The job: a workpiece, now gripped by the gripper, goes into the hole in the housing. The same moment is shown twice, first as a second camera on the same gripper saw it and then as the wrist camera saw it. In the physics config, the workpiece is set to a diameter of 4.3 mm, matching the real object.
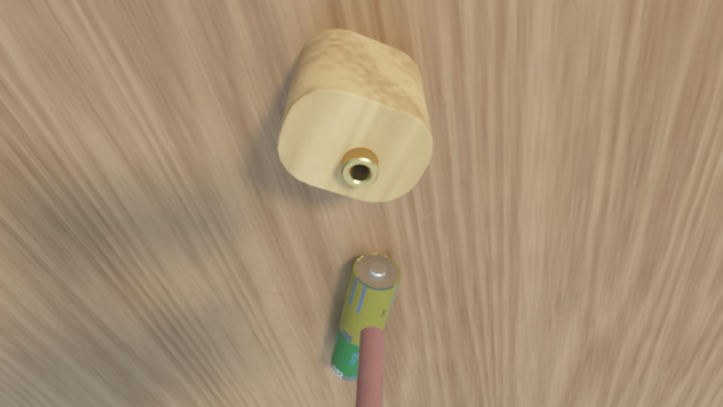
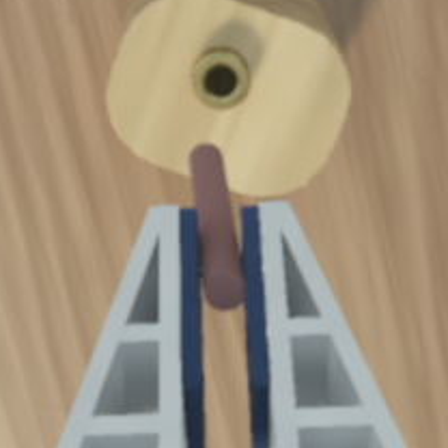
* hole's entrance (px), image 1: x=359, y=174
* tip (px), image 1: x=372, y=334
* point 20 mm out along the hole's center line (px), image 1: x=359, y=232
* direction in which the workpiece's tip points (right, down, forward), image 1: [0.05, -0.59, 0.81]
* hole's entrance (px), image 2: x=221, y=82
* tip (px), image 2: x=205, y=159
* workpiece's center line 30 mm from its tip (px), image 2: x=221, y=266
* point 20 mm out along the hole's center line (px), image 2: x=223, y=117
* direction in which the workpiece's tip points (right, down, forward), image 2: [-0.04, -0.40, 0.92]
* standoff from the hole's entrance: 44.0 mm
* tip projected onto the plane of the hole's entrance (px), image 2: x=204, y=74
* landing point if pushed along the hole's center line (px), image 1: x=370, y=178

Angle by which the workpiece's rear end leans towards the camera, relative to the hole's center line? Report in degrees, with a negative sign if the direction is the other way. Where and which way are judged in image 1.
4.8

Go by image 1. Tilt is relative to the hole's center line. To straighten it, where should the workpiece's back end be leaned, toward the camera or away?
It should be leaned away from the camera.

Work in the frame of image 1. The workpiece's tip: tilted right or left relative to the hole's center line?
right

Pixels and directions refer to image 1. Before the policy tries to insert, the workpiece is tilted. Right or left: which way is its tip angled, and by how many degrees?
Right, 2.6 degrees

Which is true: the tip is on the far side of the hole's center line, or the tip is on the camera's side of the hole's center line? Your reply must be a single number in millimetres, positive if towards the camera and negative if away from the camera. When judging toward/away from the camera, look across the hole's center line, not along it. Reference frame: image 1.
-1.3

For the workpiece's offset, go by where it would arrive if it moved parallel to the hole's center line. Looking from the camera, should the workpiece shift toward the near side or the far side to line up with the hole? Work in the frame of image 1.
Near side

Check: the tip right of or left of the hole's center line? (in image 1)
right

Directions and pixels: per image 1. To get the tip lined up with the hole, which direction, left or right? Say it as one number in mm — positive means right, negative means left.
-2.4

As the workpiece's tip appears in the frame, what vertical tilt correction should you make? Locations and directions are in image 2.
Tip tilted down
